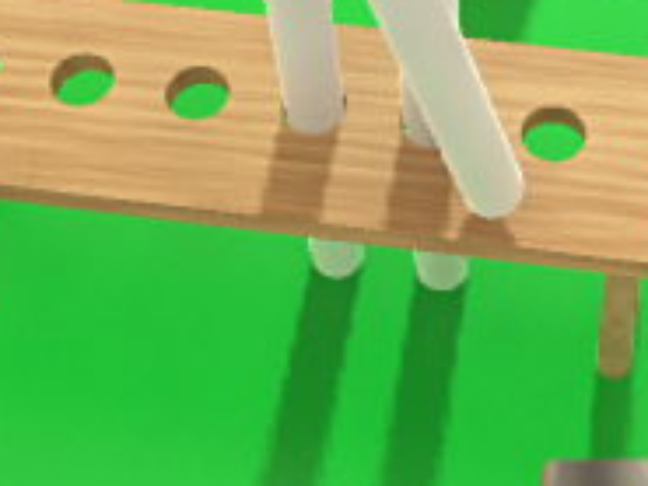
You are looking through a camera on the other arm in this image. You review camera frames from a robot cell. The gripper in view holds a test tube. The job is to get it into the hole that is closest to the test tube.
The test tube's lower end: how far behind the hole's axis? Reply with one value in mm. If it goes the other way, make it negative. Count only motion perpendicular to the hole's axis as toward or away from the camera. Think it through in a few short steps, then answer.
Bottom at (495, 193), hole at (553, 133)
Gap along the axis ≈ 2.5 mm
Pushed straight in, it lands at (495, 202)
Its miss has a component of 69.9 px toward the viewer
Scale that way ≈ 6.58 px/mm
Offset = 69.9 / 6.58 = 10.6 mm
=> -10.6
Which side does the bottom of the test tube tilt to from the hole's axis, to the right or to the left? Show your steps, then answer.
Bottom at (495, 193)
30 mm back along its center line: (438, 67)
If it were straight, that would be at (493, 66)
The difference has a component of 55.8 px to the left
At about 8.55 px/mm, that's 55.8 / 8.55 = 6.5 mm
Its top leans asin(6.5 / 30) = 13° that way, so its bottom points to the right
=> right
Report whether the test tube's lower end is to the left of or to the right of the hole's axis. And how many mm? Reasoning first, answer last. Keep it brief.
Bottom at (495, 193), hole at (553, 133)
Gap along the axis ≈ 2.5 mm
Pushed straight in, it lands at (495, 202)
Its miss has a component of 57.1 px to the left
Scale that way ≈ 7.57 px/mm
Offset = 57.1 / 7.57 = 7.5 mm
=> left, 7.5 mm
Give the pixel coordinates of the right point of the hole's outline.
(586, 134)
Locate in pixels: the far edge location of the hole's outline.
(553, 105)
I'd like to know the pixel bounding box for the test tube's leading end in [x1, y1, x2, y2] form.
[468, 169, 522, 217]
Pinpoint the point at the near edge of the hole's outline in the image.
(553, 162)
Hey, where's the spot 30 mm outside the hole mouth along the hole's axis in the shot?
(558, 5)
